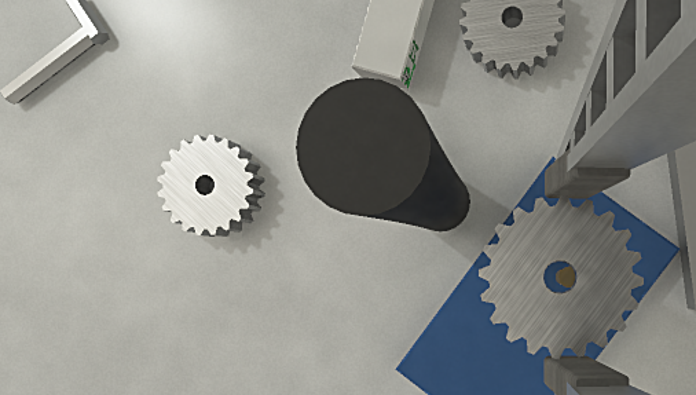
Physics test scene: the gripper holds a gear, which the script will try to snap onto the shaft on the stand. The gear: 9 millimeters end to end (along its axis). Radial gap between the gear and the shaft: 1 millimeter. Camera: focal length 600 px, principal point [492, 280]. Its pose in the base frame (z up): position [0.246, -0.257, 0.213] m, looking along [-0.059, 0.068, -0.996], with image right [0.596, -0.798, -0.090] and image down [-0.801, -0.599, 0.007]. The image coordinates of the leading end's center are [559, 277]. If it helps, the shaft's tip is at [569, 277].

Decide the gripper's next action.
Shift the gear 2.7 mm right. Then slide it straight on.

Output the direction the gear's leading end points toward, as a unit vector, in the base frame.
[0.00, 0.00, -1.00]

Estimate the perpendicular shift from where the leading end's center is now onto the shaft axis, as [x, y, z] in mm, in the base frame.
[1.6, -2.2, 0.0]

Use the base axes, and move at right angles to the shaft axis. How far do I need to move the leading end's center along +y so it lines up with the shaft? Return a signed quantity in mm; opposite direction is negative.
-2.2

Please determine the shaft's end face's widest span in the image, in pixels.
21 px

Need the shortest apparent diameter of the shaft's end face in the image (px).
21 px

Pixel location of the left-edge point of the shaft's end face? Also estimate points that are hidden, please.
[558, 277]

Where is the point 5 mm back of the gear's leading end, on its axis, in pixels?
[559, 277]

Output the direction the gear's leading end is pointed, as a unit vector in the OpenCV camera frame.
[0.09, -0.01, 1.00]

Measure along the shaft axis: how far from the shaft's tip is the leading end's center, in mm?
Unclear from nearly end-on: about 0 to 13 mm. A side view would help.

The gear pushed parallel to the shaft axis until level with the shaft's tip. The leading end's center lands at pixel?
[558, 277]
